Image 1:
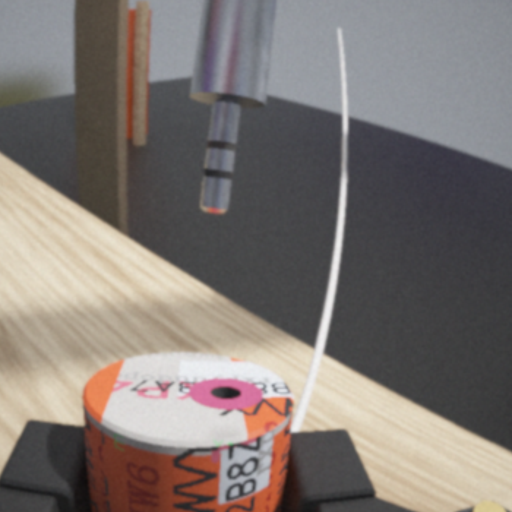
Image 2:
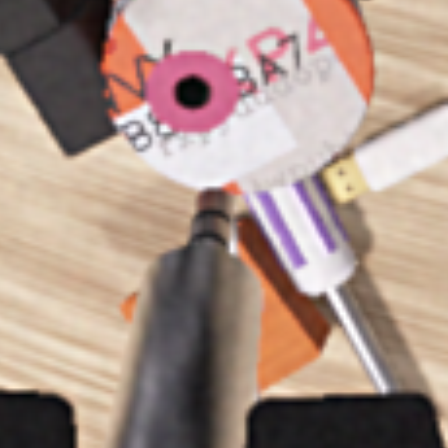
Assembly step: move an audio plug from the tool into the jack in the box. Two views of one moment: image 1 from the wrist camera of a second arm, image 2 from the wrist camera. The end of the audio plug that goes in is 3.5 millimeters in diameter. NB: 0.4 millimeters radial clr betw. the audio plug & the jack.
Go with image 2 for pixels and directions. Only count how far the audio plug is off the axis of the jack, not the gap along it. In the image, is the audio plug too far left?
No
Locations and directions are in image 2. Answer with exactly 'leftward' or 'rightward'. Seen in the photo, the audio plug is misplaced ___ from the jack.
rightward
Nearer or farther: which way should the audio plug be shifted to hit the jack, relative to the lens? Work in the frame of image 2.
Farther
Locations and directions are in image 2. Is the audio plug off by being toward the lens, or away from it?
Toward the lens, 1.3 mm.
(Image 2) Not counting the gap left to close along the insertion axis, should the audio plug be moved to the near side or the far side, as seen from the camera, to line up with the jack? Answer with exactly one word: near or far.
far
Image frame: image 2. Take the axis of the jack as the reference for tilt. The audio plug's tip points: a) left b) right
b
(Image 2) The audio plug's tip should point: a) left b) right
a
